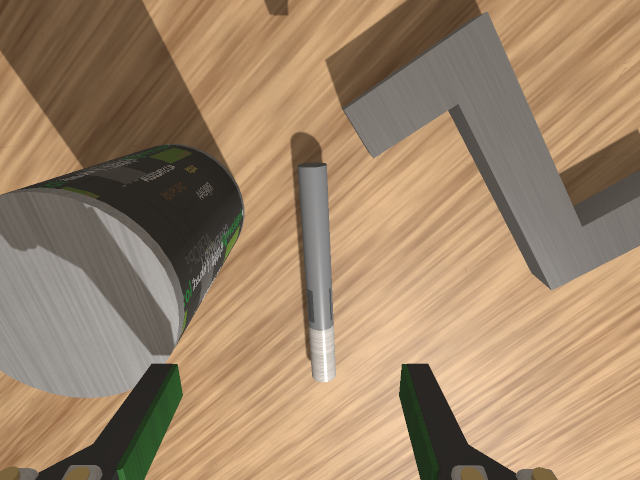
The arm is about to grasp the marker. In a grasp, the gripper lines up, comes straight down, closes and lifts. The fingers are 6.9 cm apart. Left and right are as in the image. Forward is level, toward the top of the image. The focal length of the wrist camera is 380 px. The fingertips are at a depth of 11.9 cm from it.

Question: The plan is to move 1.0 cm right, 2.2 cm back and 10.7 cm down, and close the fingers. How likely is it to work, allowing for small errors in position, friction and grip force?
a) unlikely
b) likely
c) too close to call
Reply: c

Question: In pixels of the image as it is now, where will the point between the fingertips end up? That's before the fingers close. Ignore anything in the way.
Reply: (321, 283)
